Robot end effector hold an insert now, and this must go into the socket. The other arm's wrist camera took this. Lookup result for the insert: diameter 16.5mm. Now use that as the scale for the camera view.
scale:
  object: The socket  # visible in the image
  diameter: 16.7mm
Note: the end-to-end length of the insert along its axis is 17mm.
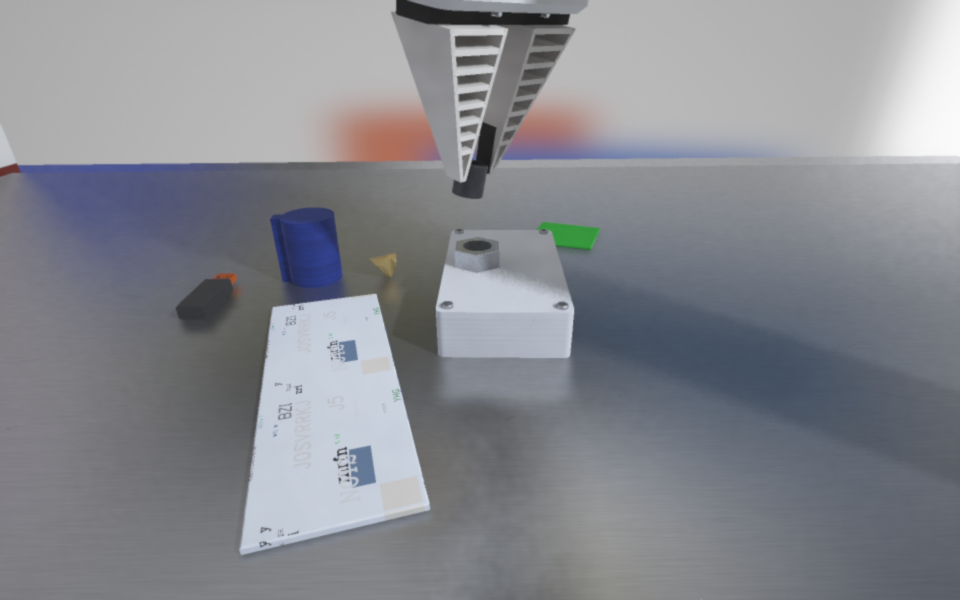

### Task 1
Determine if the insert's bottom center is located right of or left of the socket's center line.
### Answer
Left

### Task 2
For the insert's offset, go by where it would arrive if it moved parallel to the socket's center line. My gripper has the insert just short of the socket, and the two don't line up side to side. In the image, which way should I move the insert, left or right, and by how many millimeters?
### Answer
Right, 5 mm

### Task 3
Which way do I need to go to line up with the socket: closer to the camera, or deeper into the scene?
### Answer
Deeper into the scene.

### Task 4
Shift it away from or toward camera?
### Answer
Away

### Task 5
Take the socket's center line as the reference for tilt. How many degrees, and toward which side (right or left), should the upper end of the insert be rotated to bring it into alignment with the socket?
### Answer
10.5° to the left

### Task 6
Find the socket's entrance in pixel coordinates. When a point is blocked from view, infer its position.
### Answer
[477, 245]

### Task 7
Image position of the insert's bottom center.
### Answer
[467, 194]

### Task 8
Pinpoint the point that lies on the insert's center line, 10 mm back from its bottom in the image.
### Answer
[470, 175]

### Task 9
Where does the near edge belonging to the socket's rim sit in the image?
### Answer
[477, 251]

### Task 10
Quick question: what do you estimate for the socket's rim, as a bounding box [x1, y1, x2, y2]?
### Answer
[462, 240, 491, 251]

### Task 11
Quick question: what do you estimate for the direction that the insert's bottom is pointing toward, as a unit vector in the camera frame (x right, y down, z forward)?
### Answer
[-0.18, 0.88, 0.44]

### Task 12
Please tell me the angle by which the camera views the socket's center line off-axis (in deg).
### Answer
68.4

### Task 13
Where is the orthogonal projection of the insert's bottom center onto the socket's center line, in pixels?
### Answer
[476, 189]

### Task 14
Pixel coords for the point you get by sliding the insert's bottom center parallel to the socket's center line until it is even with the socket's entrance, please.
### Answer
[468, 251]
